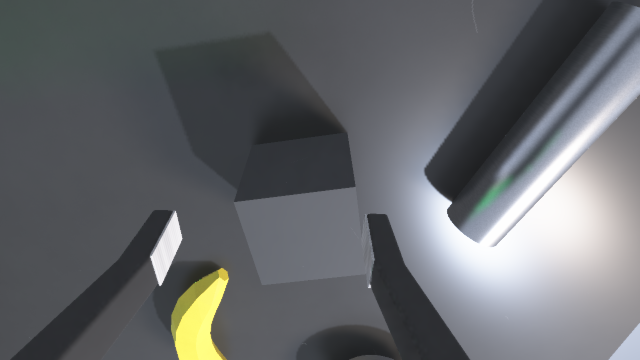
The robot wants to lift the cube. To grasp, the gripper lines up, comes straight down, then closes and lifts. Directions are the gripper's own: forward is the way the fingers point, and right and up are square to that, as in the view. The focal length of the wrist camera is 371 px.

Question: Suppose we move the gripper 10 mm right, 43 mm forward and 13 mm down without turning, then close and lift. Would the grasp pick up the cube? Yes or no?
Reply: Yes

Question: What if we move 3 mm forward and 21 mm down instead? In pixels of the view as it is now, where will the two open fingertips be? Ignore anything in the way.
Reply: (189, 257) and (358, 259)

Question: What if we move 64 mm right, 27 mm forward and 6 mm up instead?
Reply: (330, 181) and (492, 184)
